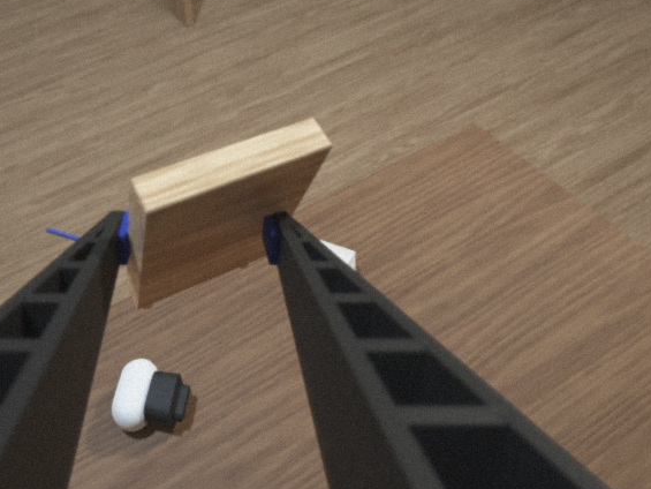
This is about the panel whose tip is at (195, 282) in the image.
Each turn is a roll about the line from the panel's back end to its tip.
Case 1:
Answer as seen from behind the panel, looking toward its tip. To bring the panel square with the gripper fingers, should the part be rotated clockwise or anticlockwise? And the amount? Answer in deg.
Clockwise, 26 deg
